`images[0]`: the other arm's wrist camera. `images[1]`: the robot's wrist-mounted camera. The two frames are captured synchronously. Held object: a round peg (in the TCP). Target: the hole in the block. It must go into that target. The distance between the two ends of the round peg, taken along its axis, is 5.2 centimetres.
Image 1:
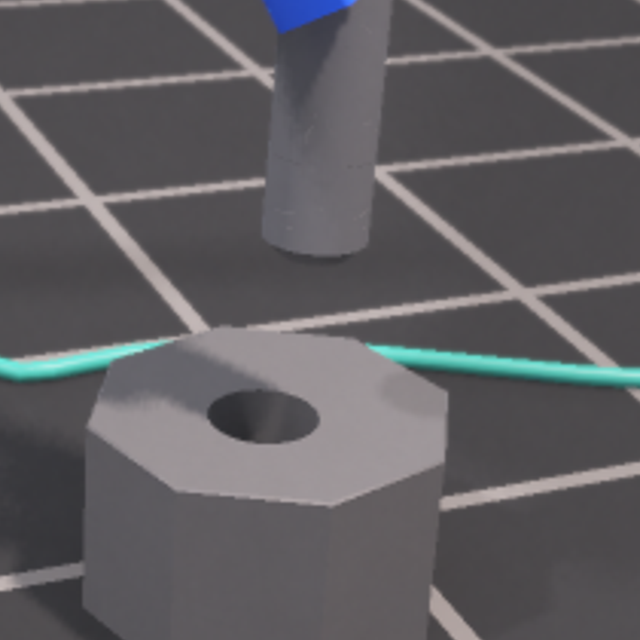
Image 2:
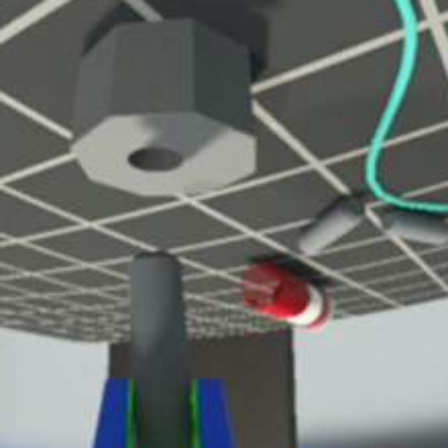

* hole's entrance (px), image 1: [263, 416]
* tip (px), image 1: [313, 252]
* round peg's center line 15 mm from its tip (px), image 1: [324, 132]
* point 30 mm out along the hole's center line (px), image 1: [277, 194]
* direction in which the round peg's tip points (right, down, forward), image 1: [-0.08, 0.93, 0.37]
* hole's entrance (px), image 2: [155, 160]
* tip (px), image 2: [154, 255]
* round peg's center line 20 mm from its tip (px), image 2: [158, 338]
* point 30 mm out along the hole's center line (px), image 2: [151, 279]
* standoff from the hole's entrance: 23.1 mm
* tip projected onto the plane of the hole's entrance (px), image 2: [156, 168]
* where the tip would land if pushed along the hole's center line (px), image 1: [301, 421]
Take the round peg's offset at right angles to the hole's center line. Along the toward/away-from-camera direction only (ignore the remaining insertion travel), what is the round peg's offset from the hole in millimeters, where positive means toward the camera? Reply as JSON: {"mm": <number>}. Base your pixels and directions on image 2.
{"mm": -4.8}
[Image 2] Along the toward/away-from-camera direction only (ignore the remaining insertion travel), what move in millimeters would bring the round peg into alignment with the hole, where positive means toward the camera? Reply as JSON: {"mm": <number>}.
{"mm": 4.8}
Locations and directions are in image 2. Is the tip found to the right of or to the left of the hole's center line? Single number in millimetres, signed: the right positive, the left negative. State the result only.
0.5
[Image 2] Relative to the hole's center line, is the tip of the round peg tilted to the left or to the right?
left
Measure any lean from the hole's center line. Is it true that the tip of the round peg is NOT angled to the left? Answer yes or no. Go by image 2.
no
